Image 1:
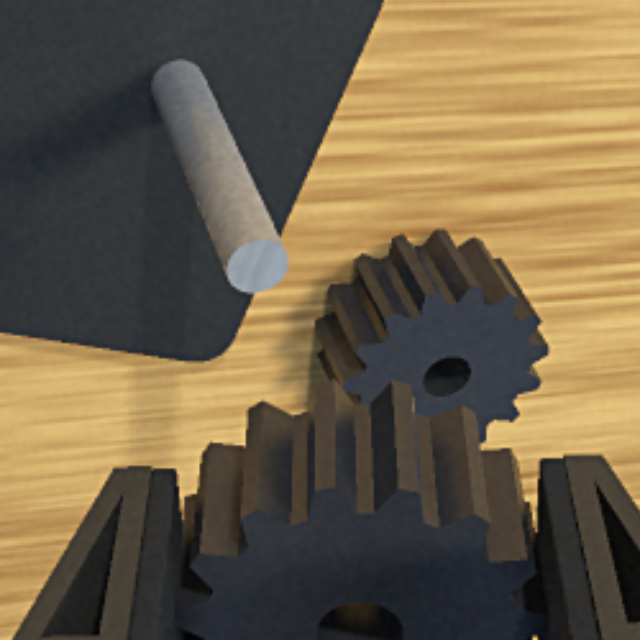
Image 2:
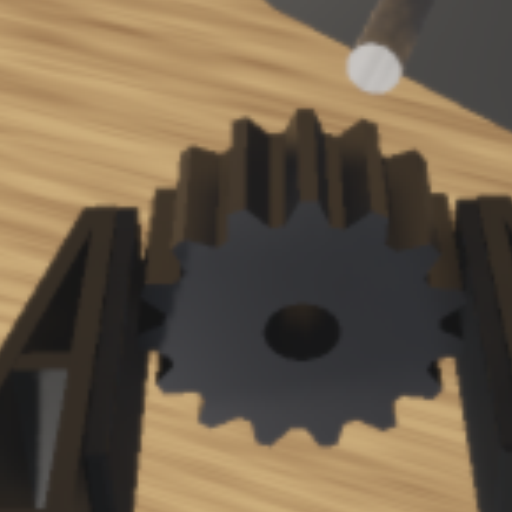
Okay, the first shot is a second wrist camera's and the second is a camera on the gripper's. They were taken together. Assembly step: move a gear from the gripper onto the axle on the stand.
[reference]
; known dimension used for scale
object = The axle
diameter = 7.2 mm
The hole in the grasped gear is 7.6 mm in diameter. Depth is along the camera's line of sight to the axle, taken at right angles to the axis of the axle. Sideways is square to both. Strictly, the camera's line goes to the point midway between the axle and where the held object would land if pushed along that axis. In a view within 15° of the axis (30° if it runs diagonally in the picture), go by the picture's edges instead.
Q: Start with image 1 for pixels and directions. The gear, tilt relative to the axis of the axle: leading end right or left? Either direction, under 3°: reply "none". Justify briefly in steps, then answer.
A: Leading end at [356, 520]
10 mm back along its center line: [358, 592]
If it were straight, that would be at [389, 596]
The difference has a component of 26.7 px left
At about 11.23 px/mm, that's 26.7 / 11.23 = 2.4 mm
Its tail end leans asin(2.4 / 10) = 14° that way, so its leading end points right
So: right
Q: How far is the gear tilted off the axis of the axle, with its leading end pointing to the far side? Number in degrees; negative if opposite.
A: 10
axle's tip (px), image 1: [257, 266]
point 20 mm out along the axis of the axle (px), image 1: [305, 374]
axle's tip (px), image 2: [373, 68]
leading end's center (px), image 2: [299, 234]
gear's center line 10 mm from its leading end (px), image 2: [301, 296]
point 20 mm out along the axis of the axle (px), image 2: [337, 142]
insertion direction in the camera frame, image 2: [0.28, -0.46, 0.84]
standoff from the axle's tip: 41.3 mm
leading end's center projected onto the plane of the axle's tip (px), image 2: [380, 65]
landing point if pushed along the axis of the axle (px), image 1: [250, 272]
